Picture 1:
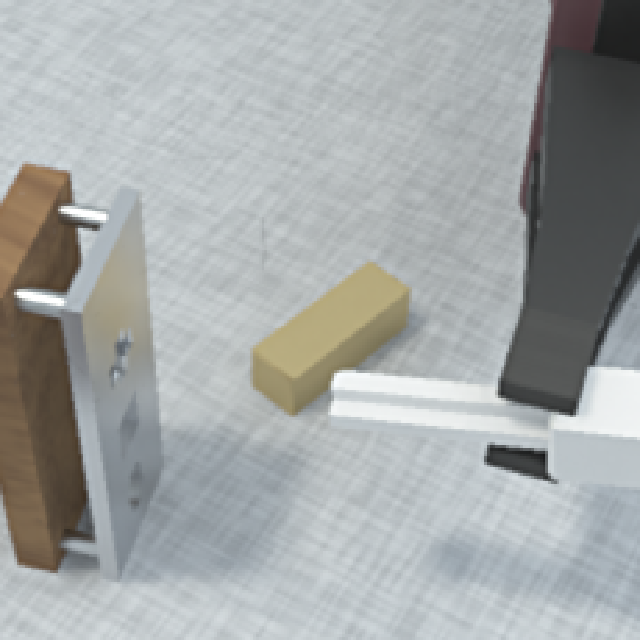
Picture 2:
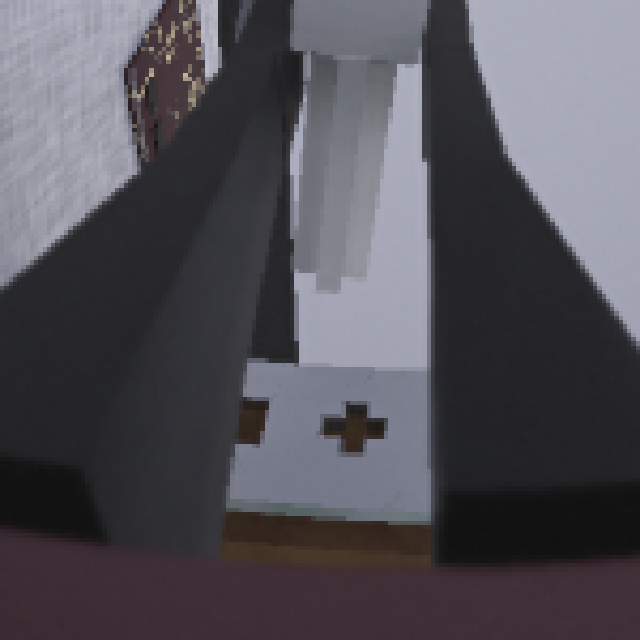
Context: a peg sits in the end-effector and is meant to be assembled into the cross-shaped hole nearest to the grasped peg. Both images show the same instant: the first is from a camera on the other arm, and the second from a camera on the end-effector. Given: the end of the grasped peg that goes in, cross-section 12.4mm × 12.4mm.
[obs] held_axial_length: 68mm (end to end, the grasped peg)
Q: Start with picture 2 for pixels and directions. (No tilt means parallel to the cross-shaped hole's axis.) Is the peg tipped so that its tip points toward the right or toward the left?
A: Its tip points toward the left.
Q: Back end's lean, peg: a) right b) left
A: a
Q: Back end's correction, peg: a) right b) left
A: b
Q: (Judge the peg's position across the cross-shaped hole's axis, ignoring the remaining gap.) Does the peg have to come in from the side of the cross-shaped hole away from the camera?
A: No
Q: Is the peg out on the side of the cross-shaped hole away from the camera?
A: No
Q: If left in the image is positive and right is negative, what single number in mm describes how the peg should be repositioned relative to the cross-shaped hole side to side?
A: -1.9 mm
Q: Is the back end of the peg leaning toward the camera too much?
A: Yes
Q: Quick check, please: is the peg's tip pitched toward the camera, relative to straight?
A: No
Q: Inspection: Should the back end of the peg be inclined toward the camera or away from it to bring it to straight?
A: The back end should be inclined 2° away from the camera.
